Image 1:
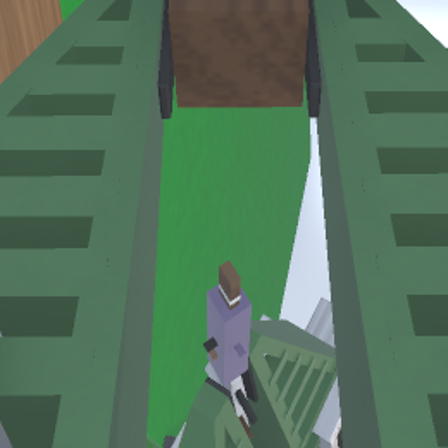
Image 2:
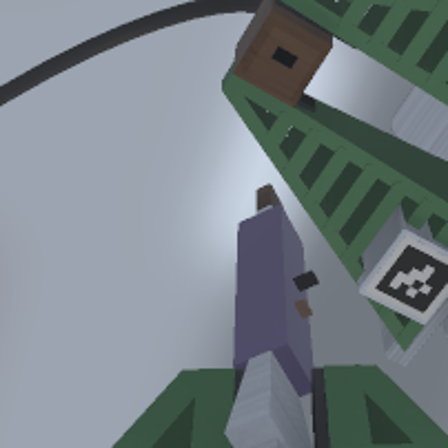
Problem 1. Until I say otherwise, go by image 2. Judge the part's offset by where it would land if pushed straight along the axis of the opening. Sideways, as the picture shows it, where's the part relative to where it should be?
Too far left
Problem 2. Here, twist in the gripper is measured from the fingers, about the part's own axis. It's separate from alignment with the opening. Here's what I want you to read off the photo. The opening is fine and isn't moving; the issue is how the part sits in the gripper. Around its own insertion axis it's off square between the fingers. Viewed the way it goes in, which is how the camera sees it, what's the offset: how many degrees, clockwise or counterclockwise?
25 degrees counterclockwise
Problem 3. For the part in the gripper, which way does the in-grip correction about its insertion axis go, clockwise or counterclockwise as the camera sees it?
clockwise
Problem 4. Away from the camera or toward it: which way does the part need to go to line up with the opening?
away
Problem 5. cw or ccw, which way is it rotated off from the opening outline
cw
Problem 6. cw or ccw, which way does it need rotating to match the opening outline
ccw
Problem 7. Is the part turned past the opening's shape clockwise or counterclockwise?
clockwise
